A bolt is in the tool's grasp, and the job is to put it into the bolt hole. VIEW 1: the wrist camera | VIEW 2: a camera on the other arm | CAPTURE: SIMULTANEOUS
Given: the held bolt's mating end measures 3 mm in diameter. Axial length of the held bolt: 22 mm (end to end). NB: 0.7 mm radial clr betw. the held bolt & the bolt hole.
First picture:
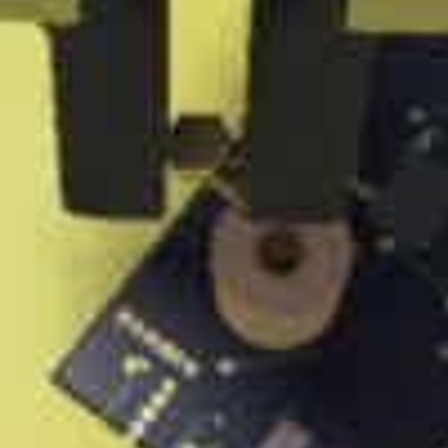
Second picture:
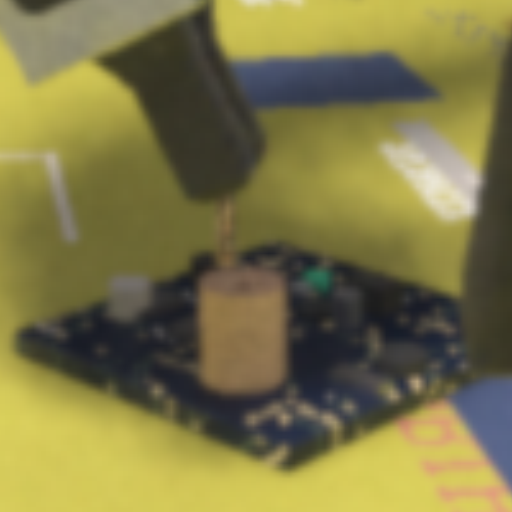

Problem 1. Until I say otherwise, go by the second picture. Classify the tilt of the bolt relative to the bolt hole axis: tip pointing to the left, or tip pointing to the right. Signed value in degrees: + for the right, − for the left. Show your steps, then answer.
Tip at (226, 262)
10 mm back along its center line: (226, 202)
If it were straight, that would be at (226, 195)
The difference has a component of 0.2 px to the left
At about 7.15 px/mm, that's 0.2 / 7.15 = 0.0 mm
Its top leans asin(0.0 / 10) = 0° that way
Answer: 0
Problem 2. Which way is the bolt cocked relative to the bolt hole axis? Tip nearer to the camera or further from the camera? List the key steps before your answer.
If it were straight, the bolt would be seen about 70° from end-on
It's seen about 56° from end-on
Its top leans 70 - 56 = 14° nearer to the camera, so its tip points further from the camera
Answer: further
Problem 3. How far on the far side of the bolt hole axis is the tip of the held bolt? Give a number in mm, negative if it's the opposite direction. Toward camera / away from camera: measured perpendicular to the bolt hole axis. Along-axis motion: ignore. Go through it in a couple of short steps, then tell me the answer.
The second picture: tip at (226, 262), bolt hole at (242, 281)
The first picture: tip at (264, 215), bolt hole at (281, 248)
Let g be the gap along the axis, d the offset away from the second picture's camera, and s the offset to the right in the second picture
s ≈ -2.2 mm
In the second picture it looks 2.8 mm out along the axis: 0.94 g + 0.35 d = 2.8
In the first picture it looks -1.8 mm across the axis (right is positive): 0.97 d + 0.25 s = -1.8
Solving: g = 3.5 mm, d = -1.3 mm
Answer: -1.3
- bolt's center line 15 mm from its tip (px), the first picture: (219, 167)
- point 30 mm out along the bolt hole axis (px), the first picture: (294, 135)
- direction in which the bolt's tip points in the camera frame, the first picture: [0.28, 0.29, 0.91]
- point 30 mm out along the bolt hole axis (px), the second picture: (241, 78)
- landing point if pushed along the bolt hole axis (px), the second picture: (226, 285)
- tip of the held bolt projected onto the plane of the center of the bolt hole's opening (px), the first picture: (263, 226)
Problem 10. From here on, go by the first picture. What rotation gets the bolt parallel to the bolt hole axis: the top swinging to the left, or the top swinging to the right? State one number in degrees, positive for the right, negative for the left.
14
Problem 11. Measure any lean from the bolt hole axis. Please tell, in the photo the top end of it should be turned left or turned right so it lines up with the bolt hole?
right
